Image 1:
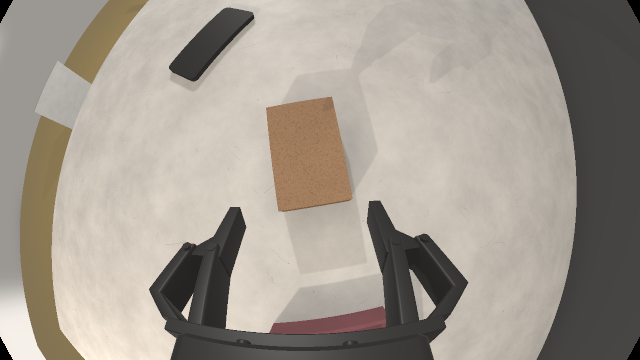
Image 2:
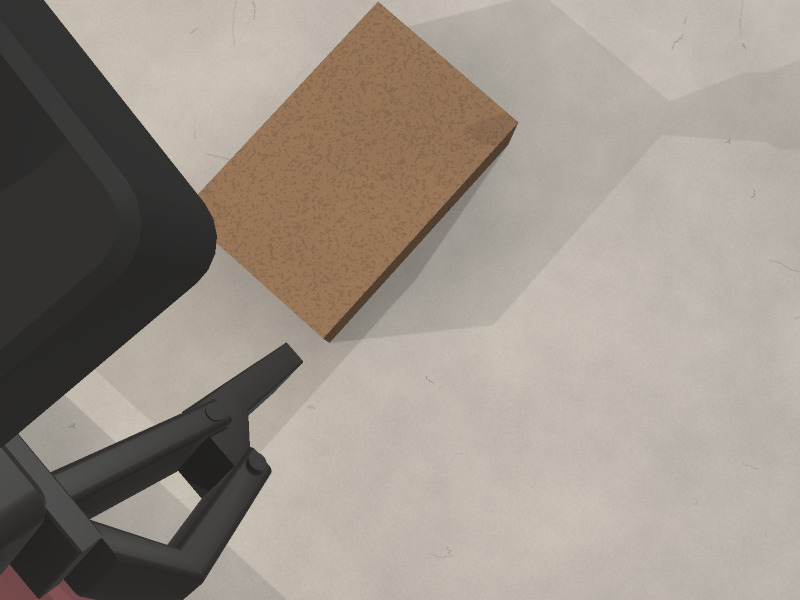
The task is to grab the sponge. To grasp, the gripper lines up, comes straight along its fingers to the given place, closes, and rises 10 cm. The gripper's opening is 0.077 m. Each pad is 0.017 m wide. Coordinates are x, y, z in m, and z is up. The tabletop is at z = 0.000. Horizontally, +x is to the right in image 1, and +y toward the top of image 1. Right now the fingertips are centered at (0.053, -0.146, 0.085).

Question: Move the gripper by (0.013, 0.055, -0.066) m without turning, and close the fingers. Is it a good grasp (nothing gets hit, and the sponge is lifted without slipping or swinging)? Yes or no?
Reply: No

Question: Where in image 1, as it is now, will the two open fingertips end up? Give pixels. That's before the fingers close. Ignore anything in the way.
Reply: (283, 158) and (364, 155)

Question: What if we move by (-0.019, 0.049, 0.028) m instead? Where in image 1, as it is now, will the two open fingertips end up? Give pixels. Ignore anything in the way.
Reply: (202, 127) and (339, 115)

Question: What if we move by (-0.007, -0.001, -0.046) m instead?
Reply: (254, 218) and (347, 214)

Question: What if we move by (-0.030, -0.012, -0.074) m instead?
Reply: (239, 228) and (318, 226)

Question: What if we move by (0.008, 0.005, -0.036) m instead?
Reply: (269, 211) and (368, 206)

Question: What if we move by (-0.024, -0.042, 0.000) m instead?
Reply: (211, 278) and (328, 280)

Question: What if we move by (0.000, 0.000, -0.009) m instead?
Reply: (248, 217) and (364, 212)

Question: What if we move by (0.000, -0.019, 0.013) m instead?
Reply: (236, 250) and (372, 246)
